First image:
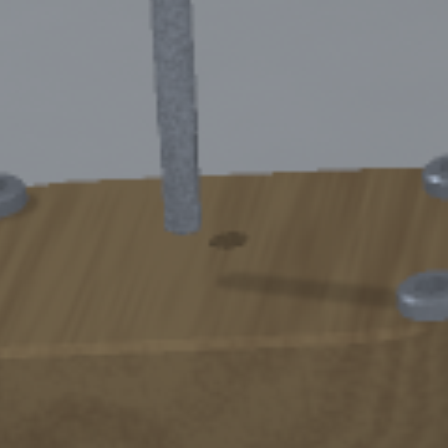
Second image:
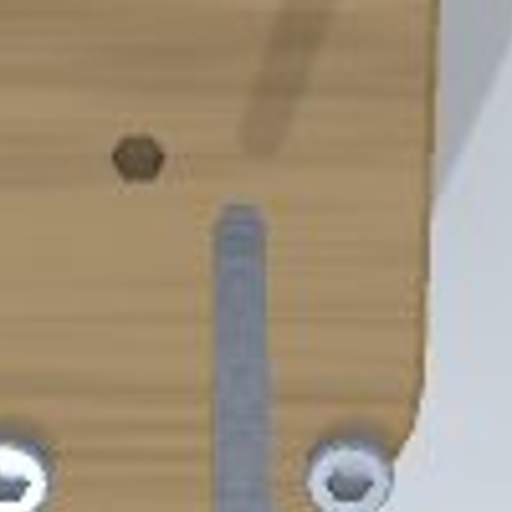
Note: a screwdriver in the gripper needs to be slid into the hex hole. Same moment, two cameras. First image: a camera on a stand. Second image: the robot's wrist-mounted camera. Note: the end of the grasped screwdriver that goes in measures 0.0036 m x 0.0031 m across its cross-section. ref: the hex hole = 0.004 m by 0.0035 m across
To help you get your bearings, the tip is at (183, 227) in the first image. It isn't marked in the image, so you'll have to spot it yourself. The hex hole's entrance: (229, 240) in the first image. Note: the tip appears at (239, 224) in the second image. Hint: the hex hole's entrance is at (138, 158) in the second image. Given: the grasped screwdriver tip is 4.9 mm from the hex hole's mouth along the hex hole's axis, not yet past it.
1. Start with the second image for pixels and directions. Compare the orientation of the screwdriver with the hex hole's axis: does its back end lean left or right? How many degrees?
0°
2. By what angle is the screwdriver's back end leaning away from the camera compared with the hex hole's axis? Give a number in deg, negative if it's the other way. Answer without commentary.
-5
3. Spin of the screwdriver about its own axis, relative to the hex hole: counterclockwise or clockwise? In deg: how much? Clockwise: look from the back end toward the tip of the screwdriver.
0°
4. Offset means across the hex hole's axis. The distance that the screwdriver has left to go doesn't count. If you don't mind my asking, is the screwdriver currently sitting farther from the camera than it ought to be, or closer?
farther
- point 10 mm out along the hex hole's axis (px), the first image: (216, 144)
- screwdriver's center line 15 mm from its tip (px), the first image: (175, 78)
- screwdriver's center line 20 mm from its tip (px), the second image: (239, 340)
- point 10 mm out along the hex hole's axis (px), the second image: (134, 222)
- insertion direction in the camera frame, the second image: [0.00, -0.63, 0.78]
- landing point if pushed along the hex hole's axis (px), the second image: (239, 193)
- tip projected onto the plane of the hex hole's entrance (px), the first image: (190, 275)
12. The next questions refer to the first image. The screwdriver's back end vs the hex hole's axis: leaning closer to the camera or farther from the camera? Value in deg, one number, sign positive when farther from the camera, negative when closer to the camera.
-1
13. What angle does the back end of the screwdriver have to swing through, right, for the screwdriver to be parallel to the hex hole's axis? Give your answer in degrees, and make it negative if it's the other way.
-5
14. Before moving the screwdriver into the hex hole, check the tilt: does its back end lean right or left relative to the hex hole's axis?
right
